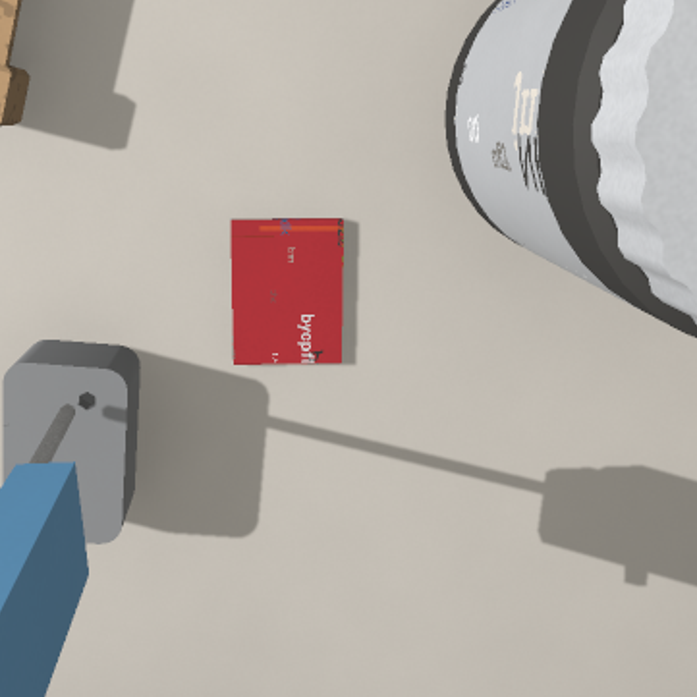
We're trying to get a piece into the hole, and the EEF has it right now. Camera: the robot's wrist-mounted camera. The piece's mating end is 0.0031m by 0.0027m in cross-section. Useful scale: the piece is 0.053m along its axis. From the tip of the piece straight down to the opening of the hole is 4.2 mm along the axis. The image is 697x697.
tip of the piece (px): (68, 410)
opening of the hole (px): (87, 401)
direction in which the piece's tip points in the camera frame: [-0.08, -0.25, 0.97]
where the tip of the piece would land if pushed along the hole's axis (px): (73, 403)
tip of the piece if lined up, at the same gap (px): (82, 408)
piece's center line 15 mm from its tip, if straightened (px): (48, 439)
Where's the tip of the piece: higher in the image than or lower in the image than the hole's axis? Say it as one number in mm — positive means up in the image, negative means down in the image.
-0.5
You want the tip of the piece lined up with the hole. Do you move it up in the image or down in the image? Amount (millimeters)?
0.5 mm up
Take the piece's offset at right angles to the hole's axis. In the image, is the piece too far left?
Yes
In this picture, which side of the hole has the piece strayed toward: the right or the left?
It has strayed toward the left.
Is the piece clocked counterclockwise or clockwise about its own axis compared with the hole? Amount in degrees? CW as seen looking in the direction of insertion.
Unclear from this view: somewhere between 14° clockwise and 17° counterclockwise. I'd look again from closer, or from another side.
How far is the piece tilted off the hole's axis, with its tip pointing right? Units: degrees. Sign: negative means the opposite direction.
-3
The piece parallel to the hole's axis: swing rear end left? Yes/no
yes
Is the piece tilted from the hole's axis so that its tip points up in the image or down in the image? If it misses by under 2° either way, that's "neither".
neither
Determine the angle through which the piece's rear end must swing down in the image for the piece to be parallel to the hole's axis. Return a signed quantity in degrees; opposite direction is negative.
1
